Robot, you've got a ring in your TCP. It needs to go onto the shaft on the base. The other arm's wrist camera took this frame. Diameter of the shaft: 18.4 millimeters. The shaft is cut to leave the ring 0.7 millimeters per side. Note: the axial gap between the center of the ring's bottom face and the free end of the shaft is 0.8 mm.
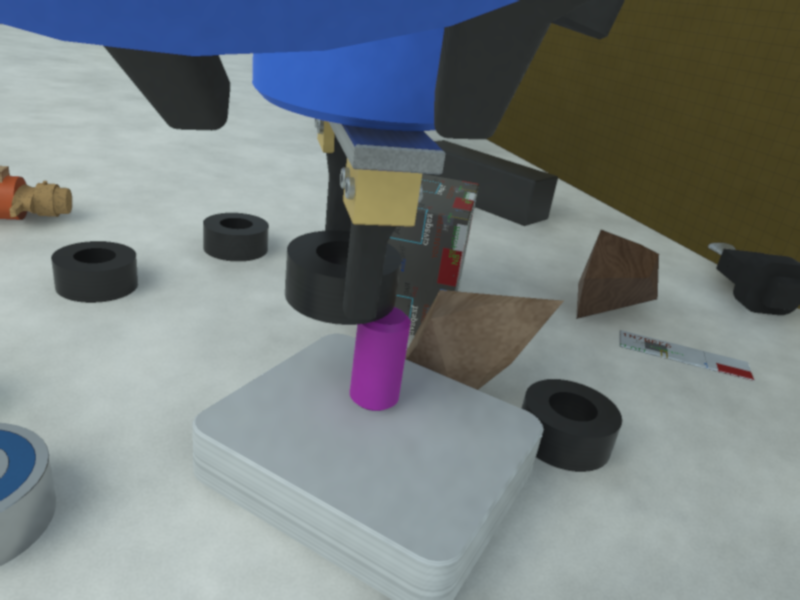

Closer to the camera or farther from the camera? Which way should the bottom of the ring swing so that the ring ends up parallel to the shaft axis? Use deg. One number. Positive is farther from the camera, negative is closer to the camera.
-2

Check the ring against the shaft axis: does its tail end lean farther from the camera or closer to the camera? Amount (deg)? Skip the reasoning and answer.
Closer, 2 degrees

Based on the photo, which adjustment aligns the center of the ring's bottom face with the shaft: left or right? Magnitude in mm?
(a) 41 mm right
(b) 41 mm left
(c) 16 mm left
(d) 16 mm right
d

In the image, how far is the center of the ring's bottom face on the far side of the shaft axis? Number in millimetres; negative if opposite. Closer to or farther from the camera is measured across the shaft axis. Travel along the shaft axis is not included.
8

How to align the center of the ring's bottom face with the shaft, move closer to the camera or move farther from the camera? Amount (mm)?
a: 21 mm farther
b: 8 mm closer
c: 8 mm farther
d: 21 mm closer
b

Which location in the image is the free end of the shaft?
(385, 314)

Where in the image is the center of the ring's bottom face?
(340, 296)

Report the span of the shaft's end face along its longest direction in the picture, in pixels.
42 px

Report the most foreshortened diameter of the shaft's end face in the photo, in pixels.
19 px

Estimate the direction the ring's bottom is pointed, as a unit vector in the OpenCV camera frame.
[-0.13, 0.87, 0.47]

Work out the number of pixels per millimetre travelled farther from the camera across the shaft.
1.4

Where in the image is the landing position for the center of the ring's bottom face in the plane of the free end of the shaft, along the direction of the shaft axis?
(340, 298)

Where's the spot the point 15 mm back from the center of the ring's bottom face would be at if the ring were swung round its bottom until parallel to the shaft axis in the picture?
(344, 257)

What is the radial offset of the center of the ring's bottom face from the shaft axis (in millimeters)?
18 mm
